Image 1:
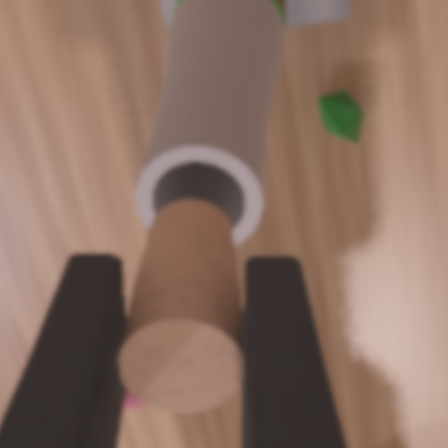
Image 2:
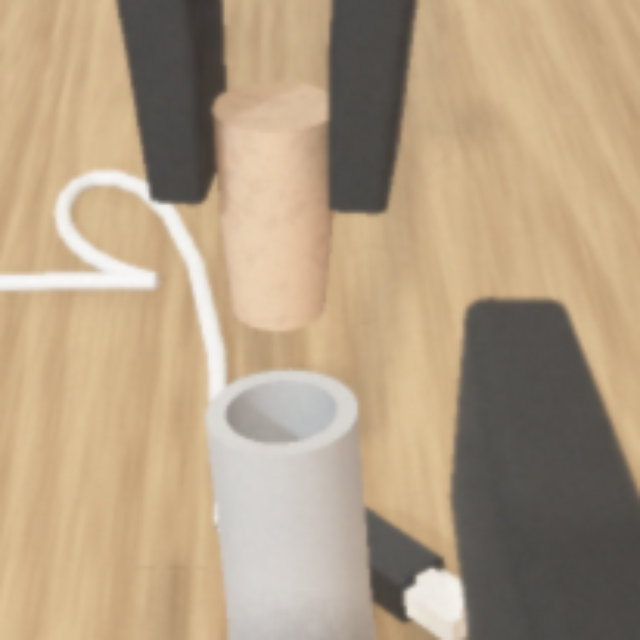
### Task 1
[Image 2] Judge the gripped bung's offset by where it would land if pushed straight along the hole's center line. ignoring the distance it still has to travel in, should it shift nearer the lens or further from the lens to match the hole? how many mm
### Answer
nearer the lens, 3.5 mm
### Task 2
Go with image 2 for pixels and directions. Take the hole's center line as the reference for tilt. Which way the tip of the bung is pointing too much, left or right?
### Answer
It points too much to the left.
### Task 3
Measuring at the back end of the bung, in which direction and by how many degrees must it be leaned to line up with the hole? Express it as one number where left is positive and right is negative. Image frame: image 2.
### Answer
+3°
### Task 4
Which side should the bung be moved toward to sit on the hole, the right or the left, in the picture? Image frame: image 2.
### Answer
left
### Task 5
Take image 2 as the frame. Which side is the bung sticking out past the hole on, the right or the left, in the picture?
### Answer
right
